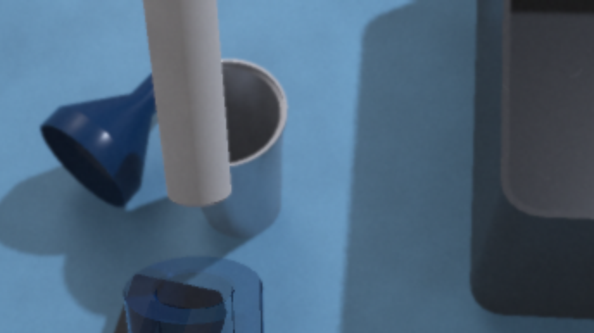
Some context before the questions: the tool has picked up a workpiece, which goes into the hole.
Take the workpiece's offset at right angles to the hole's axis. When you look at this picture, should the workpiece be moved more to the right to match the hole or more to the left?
left

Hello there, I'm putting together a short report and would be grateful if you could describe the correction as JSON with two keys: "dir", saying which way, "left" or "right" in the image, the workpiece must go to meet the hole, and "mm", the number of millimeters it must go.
{"dir": "left", "mm": 1.6}

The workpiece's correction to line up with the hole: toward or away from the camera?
Toward

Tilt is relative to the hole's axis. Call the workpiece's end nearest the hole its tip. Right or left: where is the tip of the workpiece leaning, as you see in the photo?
right
